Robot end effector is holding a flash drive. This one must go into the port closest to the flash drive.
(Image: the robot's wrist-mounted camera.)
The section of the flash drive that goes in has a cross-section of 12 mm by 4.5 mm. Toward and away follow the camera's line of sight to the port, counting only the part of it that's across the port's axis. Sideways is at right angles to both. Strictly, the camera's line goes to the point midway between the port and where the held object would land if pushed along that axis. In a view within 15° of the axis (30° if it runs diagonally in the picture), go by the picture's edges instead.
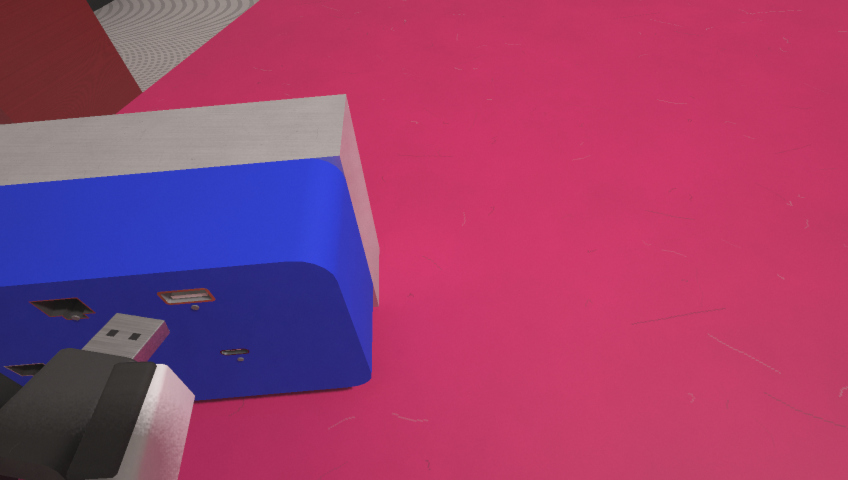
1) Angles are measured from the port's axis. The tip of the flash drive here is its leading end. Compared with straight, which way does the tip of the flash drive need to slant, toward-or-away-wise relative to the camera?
Toward the camera

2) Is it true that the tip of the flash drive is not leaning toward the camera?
Yes

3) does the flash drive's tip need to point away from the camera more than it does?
no

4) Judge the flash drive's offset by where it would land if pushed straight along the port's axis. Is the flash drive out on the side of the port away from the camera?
No

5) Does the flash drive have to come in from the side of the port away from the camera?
No

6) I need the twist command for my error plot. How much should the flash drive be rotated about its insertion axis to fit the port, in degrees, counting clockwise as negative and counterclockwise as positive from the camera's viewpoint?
7°

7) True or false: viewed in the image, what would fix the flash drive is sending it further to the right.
True

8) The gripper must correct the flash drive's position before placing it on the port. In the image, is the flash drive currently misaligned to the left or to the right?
To the left

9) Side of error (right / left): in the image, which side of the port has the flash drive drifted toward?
Left

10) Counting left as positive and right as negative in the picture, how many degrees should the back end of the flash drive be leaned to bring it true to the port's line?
-16°
